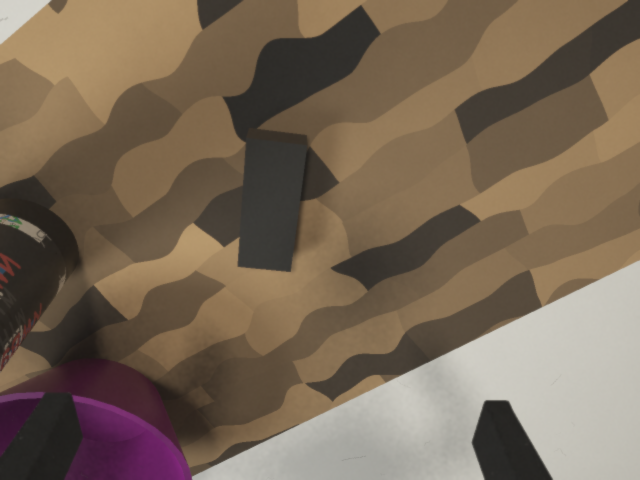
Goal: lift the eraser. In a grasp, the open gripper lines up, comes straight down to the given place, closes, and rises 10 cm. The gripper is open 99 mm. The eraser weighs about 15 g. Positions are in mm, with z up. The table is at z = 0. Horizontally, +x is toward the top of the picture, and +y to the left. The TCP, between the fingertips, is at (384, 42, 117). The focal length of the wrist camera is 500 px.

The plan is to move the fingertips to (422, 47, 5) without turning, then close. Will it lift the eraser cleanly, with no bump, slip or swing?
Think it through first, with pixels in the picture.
Open fingertips: (151, 126) and (395, 137)
Their height above the table: 5 mm
Way in: clear.
The fingers overlap it by 9 mm from their tips.
Width at the pads: 23 mm
Once gripped, the pads press on it head-on.
Weight: about 15 g
Center of mass: (270, 203), 29 mm horizontally from the middle of where it's gripped
The pads can hold that.
Answer: Yes

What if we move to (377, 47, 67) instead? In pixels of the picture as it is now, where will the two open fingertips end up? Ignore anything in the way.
(124, 312) and (414, 320)

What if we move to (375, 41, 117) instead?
(92, 441) and (476, 445)
